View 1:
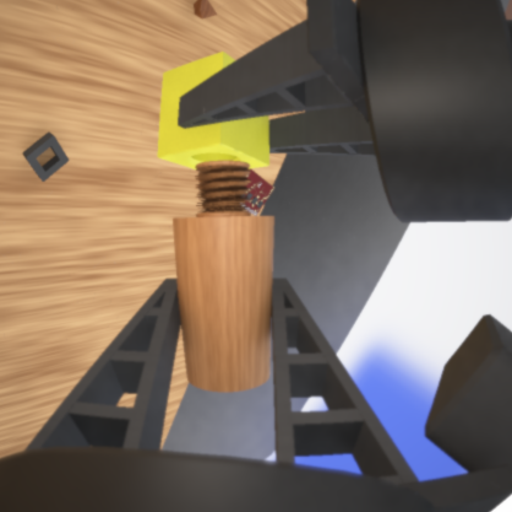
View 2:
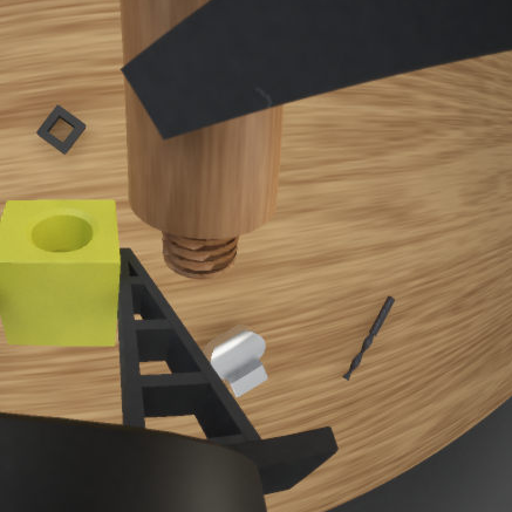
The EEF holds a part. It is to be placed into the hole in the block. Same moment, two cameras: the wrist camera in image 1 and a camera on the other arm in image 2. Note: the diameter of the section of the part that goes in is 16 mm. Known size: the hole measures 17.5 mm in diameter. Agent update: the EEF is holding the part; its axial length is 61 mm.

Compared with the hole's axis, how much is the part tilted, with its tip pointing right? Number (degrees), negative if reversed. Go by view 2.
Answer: 7
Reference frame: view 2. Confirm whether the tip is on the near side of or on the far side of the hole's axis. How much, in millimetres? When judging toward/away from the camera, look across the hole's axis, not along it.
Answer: near side, 23 mm
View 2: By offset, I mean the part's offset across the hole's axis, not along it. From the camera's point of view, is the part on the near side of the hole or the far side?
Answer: The near side.
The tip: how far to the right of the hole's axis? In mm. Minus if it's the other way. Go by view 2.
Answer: 33
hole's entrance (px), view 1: [214, 160]
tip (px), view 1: [222, 164]
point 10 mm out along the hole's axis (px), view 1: [213, 186]
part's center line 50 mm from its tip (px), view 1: [226, 341]
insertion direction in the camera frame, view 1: [0.00, -1.00, 0.04]
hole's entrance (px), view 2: [61, 228]
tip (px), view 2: [199, 256]
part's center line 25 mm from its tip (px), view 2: [203, 144]
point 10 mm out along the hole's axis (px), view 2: [60, 197]
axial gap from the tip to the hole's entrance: 12 mm
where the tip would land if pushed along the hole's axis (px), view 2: [189, 295]
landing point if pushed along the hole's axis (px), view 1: [223, 123]
